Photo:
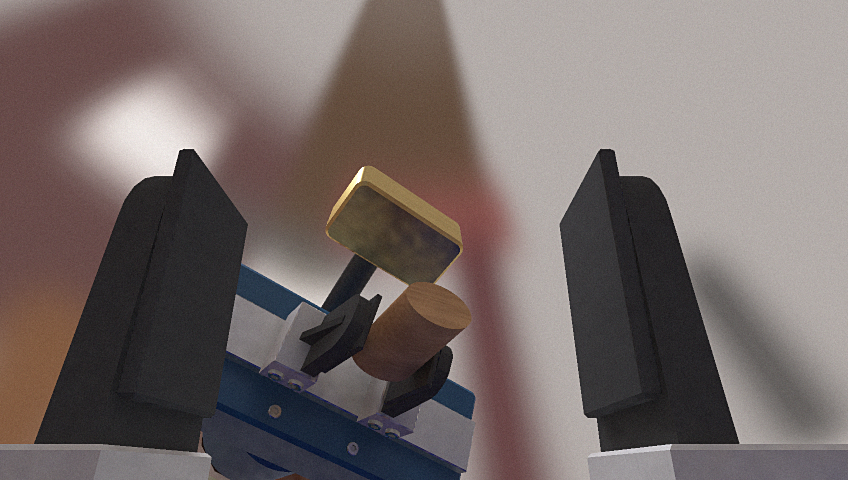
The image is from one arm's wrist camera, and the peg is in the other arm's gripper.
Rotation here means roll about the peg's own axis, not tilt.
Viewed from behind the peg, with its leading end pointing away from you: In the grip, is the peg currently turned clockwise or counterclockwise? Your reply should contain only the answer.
Clockwise
